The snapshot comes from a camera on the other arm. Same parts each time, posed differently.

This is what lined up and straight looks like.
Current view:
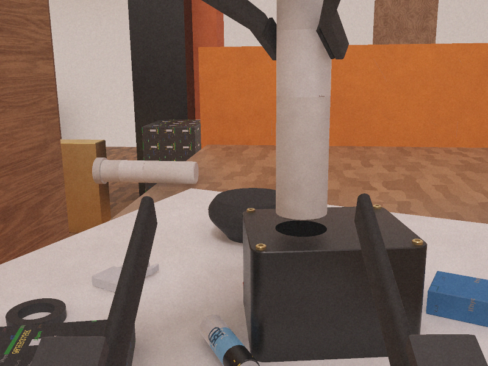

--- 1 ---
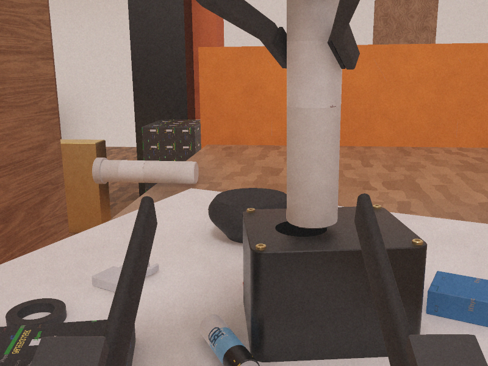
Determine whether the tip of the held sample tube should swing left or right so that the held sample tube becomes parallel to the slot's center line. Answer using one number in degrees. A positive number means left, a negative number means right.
0
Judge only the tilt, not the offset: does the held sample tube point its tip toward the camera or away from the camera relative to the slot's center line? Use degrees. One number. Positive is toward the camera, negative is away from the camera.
-3
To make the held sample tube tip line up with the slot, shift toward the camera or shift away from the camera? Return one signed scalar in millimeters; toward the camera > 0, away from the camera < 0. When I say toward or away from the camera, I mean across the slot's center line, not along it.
2.6
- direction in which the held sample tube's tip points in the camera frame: [0.02, 0.96, 0.28]

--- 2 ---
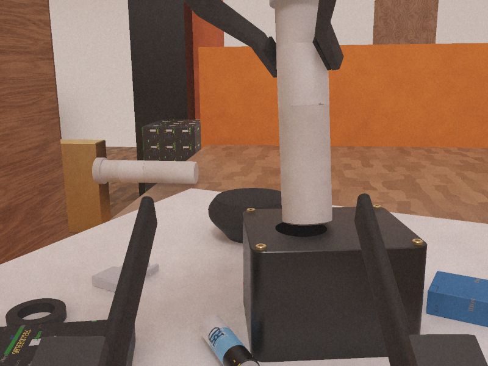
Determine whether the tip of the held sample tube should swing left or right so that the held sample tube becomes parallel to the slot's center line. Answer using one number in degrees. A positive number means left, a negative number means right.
3
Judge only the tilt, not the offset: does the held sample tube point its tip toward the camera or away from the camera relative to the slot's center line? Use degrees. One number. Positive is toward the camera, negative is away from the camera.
8
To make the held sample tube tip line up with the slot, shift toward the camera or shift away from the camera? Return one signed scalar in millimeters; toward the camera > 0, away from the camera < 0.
6.1
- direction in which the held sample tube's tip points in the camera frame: [0.04, 1.00, 0.09]

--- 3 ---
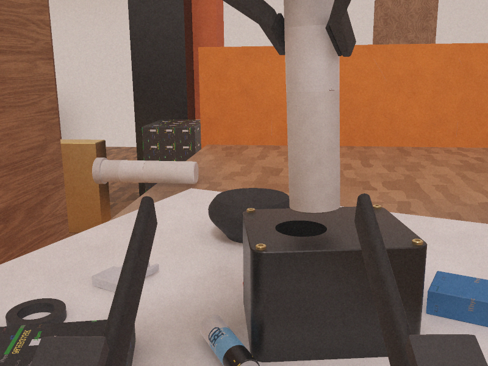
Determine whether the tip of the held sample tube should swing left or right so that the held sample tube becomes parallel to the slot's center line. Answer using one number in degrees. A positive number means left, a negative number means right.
2
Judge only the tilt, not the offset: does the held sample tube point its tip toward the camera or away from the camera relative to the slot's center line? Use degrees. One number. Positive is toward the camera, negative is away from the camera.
1
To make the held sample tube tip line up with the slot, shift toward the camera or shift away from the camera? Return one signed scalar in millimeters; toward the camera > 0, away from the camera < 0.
5.7
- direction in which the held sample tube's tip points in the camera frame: [0.05, 0.98, 0.21]

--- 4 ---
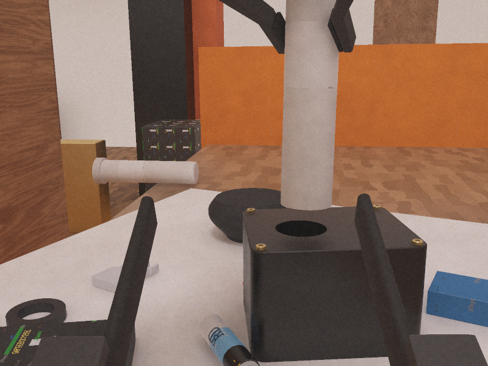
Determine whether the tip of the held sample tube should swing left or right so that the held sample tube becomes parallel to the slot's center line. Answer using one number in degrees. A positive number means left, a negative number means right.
-1
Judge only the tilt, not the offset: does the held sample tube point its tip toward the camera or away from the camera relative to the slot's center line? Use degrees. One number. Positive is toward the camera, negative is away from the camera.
2
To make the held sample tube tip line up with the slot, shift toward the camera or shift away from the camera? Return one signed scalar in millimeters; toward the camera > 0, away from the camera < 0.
3.4
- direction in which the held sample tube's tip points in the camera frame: [-0.01, 0.98, 0.20]

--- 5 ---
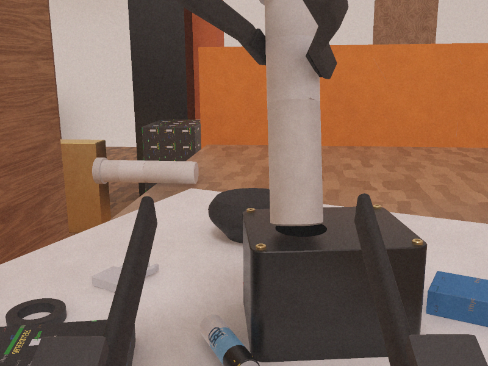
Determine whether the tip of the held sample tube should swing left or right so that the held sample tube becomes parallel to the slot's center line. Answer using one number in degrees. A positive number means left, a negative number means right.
2
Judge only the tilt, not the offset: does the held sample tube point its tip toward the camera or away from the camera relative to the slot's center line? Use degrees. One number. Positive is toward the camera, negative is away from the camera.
13
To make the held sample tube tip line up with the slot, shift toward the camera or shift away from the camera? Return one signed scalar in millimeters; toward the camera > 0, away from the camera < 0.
-10.9
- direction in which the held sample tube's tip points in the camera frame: [0.03, 1.00, 0.00]

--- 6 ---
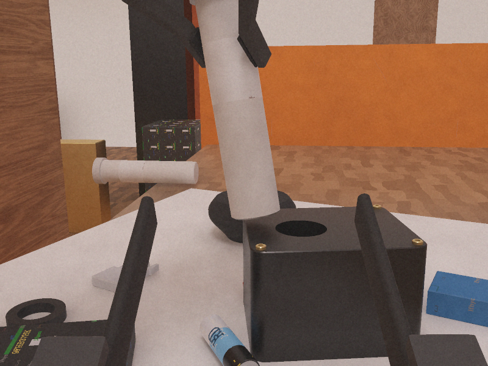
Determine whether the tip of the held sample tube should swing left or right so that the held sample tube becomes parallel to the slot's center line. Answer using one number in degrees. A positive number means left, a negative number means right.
9
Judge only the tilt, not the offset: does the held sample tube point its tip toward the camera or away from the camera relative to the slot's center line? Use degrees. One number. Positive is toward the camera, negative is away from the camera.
5
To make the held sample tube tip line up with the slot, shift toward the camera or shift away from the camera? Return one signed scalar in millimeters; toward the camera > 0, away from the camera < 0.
6.9
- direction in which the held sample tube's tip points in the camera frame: [0.16, 0.98, 0.13]

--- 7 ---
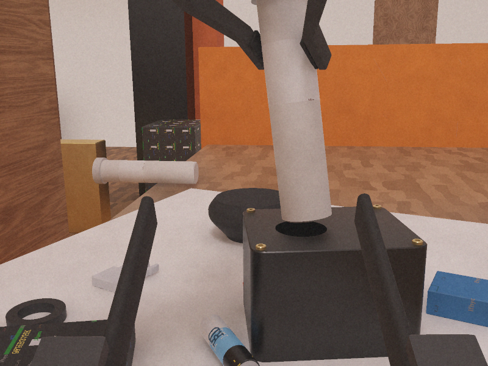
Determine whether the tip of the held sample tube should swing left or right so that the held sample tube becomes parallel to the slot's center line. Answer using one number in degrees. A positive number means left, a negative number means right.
7
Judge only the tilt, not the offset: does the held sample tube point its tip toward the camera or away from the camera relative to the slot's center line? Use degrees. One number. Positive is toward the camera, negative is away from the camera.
5
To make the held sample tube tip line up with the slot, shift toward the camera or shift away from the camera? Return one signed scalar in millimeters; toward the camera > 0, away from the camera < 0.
6.1
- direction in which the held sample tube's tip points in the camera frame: [0.12, 0.98, 0.12]
